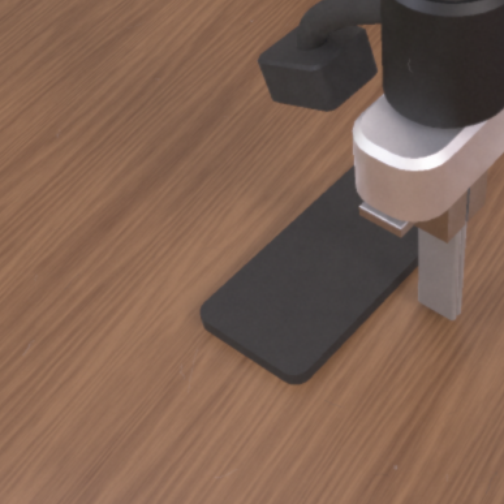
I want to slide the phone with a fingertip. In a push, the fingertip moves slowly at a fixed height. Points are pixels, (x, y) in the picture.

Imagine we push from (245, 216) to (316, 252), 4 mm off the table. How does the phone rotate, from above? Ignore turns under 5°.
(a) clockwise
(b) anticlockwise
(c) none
c
